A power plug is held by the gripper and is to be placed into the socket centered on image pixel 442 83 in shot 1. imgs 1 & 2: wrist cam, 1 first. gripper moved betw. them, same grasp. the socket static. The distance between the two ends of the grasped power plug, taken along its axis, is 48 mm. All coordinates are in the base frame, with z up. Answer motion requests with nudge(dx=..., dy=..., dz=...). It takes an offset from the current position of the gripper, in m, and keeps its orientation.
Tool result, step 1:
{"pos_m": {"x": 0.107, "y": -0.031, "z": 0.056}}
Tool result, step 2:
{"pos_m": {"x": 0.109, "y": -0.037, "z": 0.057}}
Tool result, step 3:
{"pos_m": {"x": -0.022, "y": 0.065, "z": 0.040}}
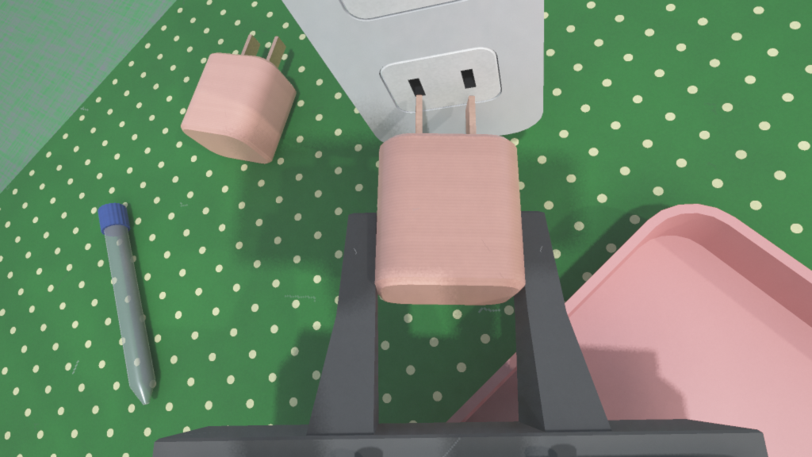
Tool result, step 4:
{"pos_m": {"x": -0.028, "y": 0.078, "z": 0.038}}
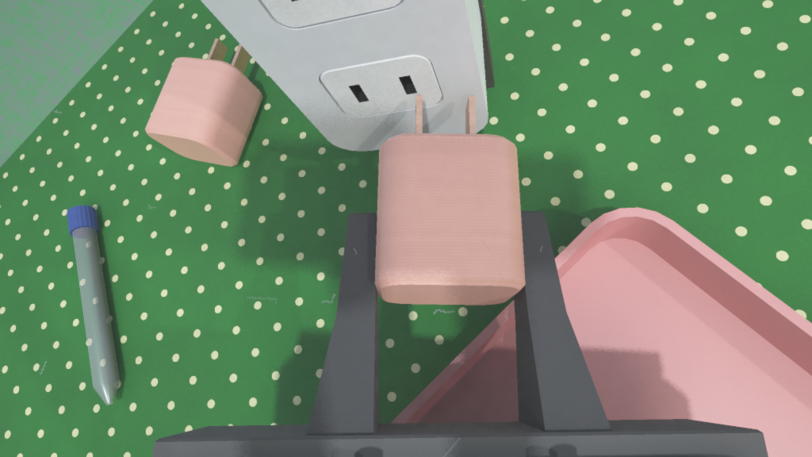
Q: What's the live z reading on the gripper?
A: 0.038 m
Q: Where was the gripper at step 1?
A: {"x": 0.107, "y": -0.031, "z": 0.056}
